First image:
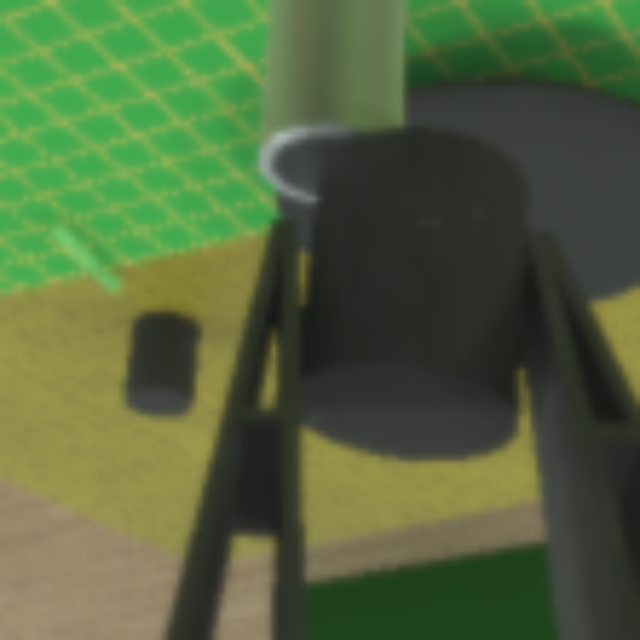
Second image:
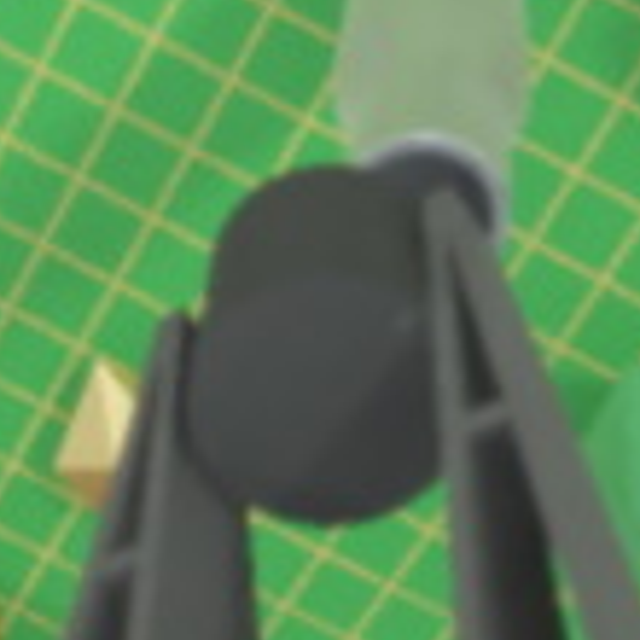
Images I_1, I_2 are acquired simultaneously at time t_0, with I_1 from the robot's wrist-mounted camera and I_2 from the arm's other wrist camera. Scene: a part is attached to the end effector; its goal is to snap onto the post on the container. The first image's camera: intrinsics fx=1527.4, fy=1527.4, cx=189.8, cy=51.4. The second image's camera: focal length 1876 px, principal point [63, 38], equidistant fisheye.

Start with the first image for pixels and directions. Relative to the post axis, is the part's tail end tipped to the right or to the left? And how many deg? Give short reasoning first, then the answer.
Leading end at [423, 184]
20 mm back along its center line: [405, 379]
If it were straight, that would be at [423, 382]
The difference has a component of 17.8 px to the left
At about 11.67 px/mm, that's 17.8 / 11.67 = 1.5 mm
Its tail end leans asin(1.5 / 20) = 4° that way, so its leading end points to the right
Final answer: 4° left

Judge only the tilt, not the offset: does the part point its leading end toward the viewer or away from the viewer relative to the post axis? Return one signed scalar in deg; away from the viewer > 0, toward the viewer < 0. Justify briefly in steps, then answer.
Leading end at [423, 184]
20 mm back along its center line: [405, 379]
If it were straight, that would be at [423, 382]
The difference has a component of 0.8 px toward the viewer
At about 4.83 px/mm, that's 0.8 / 4.83 = 0.2 mm
Its tail end leans asin(0.2 / 20) = 1° that way, so its leading end points away from the viewer
Final answer: 1
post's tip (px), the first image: [330, 167]
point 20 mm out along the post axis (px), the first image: [322, 361]
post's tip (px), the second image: [423, 217]
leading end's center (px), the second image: [330, 276]
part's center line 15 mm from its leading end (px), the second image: [329, 355]
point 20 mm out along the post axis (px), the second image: [416, 326]
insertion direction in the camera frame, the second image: [0.20, -0.30, 0.93]
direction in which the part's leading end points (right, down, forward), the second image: [0.14, -0.26, 0.96]
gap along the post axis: 1.5 mm
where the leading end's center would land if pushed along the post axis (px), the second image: [331, 269]
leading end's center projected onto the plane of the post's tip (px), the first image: [423, 170]

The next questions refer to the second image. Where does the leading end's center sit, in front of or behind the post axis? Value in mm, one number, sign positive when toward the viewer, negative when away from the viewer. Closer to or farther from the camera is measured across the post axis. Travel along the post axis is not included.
-5.5

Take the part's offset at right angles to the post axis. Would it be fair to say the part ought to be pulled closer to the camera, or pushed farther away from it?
pulled
